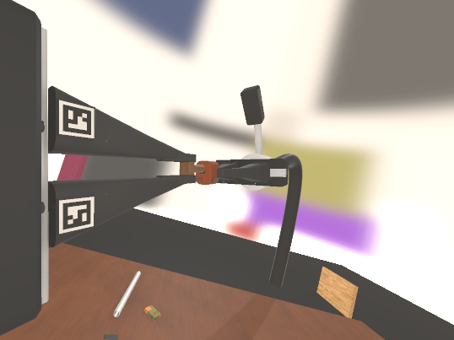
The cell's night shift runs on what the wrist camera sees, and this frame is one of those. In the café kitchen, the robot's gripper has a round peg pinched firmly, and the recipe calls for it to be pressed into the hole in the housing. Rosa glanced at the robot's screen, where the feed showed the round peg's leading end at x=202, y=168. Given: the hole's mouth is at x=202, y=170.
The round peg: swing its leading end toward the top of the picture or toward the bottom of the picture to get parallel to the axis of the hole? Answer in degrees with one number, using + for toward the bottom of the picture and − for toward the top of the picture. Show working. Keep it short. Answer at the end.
Leading end at x=202, y=168
30 mm back along its center line: x=185, y=168
If it were straight, that would be at x=185, y=168
The difference has a component of 0.0 px toward the bottom of the picture
At about 1.05 px/mm, that's 0.0 / 1.05 = 0.0 mm
Its tail end leans asin(0.0 / 30) = 0° that way
=> 0
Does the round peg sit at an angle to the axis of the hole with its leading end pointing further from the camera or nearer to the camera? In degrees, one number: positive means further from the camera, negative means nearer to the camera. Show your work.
If it were straight, the round peg would be seen about 33° from end-on
It's seen about 33° from end-on
Its tail end leans 33 - 33 = 0°
=> 0
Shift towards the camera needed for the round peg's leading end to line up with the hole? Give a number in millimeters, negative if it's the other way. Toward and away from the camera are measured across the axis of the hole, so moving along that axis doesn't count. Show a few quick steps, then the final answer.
Leading end at x=202, y=168, hole at x=202, y=170
Gap along the axis ≈ 9.2 mm
Pushed straight in, it lands at x=206, y=168
Its miss has a component of 4.5 px nearer to the camera
Scale that way ≈ 0.75 px/mm
Offset = 4.5 / 0.75 = 6.0 mm
=> -6.0
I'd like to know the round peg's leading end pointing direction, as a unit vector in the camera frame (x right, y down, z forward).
[0.58, -0.01, 0.81]
